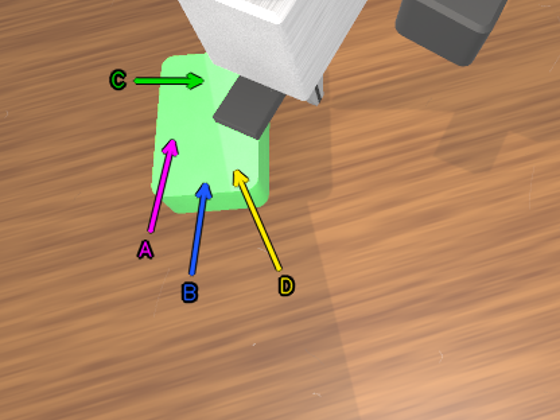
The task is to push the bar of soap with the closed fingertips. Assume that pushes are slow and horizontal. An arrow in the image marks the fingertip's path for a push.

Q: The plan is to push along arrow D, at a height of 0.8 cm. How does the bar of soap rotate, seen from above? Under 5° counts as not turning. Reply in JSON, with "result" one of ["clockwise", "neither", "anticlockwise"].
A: {"result": "neither"}
